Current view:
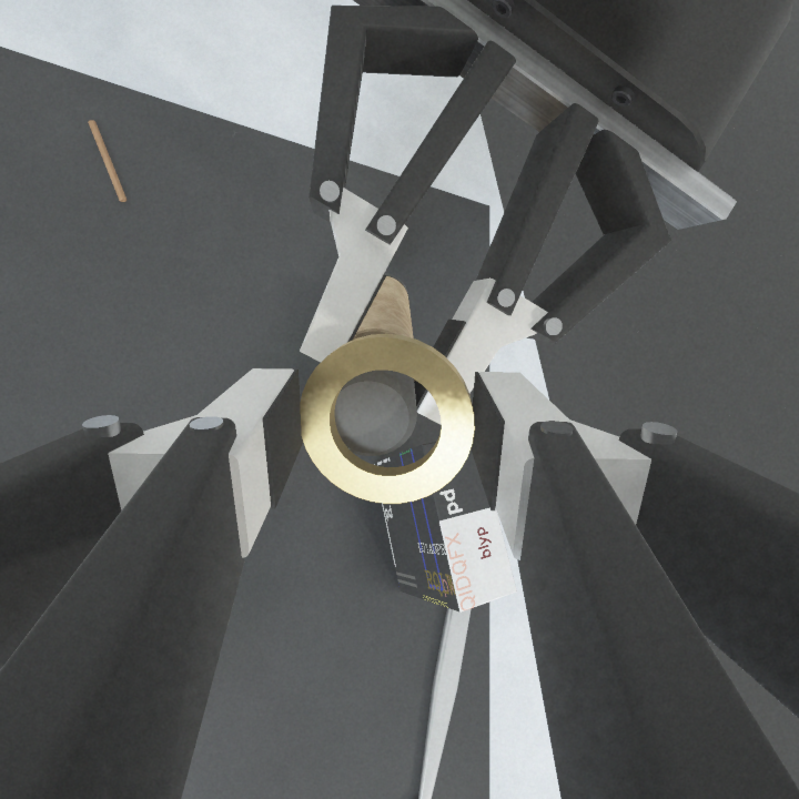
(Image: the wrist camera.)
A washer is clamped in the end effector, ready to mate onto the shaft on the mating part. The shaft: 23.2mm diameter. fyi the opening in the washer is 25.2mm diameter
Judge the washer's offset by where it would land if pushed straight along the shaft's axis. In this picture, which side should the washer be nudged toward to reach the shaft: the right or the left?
It should be nudged toward the left.

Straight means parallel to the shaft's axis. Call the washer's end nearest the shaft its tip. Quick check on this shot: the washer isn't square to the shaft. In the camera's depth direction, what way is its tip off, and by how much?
Away from the camera, 5°

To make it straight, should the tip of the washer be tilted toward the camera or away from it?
The tip should be tilted 5° toward the camera.

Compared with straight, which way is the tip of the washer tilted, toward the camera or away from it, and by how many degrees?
Away from the camera, 5°

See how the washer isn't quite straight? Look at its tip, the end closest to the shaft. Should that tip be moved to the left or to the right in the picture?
Left

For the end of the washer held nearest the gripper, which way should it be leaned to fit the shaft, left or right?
right

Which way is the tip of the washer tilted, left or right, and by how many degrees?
Right, 8 degrees

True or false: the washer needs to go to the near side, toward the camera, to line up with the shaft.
False

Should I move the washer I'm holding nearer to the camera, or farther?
I should move it farther.

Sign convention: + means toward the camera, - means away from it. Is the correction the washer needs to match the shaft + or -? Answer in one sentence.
The correction is -.
